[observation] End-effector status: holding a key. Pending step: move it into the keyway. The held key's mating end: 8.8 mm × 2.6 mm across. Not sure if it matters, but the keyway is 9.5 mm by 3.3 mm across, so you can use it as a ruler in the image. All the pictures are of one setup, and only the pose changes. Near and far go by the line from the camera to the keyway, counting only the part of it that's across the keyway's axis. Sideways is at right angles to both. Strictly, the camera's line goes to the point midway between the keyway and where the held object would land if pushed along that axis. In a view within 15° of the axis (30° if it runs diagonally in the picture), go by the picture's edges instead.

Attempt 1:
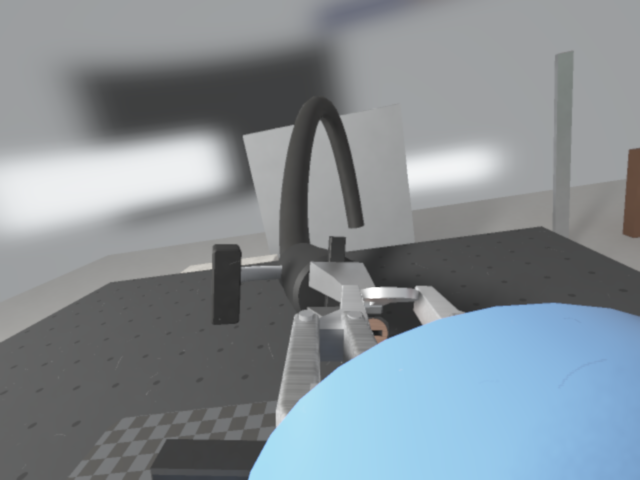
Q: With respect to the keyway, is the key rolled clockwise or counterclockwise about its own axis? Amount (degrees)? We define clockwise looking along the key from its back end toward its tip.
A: 0°

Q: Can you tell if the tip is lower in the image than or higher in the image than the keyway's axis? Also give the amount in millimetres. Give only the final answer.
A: higher, 16 mm

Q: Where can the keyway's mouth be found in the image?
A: [373, 332]

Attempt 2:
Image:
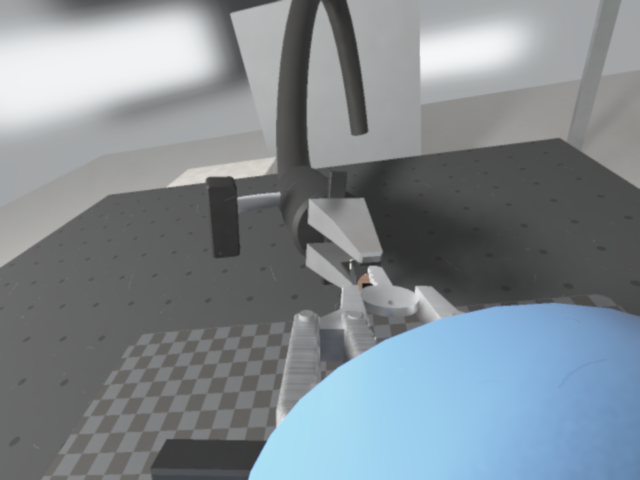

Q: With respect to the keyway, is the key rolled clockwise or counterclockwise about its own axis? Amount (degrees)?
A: 0°

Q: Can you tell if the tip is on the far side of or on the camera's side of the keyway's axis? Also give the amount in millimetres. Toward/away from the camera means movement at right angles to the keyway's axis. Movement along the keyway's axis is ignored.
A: camera's side, 9 mm

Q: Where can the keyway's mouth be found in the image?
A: [370, 286]

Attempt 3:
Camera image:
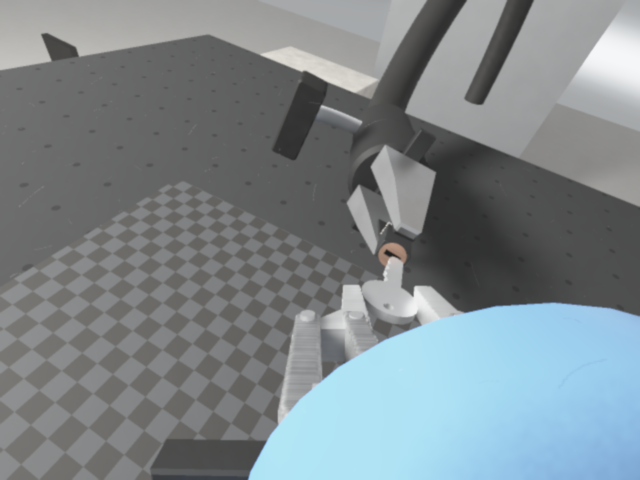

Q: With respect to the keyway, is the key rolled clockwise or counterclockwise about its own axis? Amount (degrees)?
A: counterclockwise, 13°

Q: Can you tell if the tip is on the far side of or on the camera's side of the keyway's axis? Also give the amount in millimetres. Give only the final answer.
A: camera's side, 1 mm

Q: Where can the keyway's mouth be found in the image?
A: [392, 255]

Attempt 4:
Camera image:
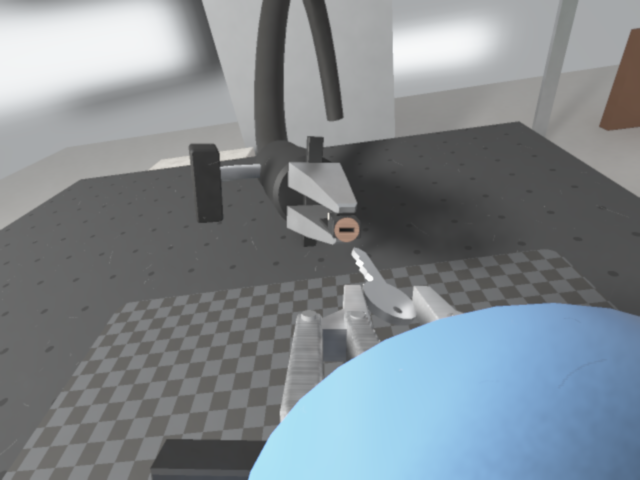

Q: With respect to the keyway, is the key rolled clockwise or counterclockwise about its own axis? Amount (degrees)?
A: clockwise, 18°

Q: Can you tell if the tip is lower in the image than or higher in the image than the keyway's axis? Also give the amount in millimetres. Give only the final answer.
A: lower, 4 mm

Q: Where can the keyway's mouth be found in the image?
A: [346, 229]
